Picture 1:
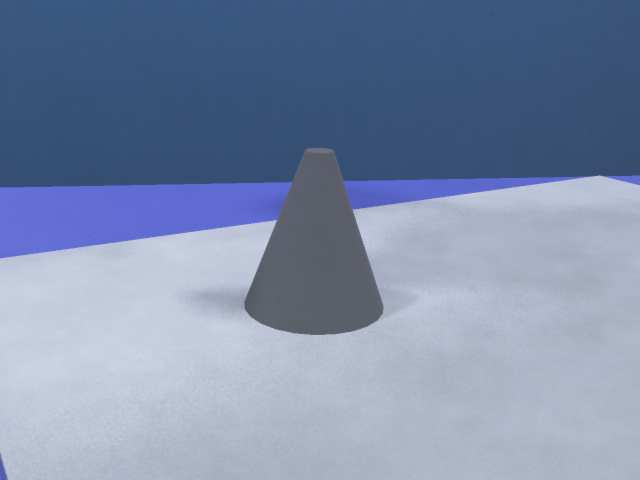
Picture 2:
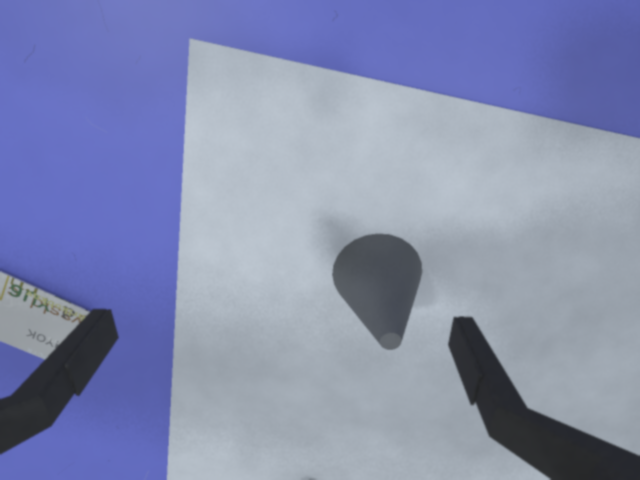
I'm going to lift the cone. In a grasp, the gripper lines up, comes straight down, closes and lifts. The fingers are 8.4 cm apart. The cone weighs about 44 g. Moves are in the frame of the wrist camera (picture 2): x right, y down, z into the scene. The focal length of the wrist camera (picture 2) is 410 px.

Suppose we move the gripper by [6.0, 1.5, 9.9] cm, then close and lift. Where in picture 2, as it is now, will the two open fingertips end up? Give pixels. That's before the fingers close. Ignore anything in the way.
[336, 311] and [507, 315]

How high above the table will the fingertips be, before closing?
3.7 cm

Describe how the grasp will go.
It's held firmly, and lifts cleanly.

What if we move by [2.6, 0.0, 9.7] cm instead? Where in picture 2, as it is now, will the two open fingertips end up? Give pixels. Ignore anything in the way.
[268, 283] and [441, 286]

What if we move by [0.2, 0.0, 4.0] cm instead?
[177, 299] and [417, 305]

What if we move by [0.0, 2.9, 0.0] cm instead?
[115, 436] and [450, 445]

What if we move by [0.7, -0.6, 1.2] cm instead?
[162, 294] and [463, 301]

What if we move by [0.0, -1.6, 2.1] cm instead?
[149, 257] and [428, 263]

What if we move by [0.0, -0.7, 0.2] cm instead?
[119, 295] and [447, 302]

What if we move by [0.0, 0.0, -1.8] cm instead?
[71, 341] and [476, 350]
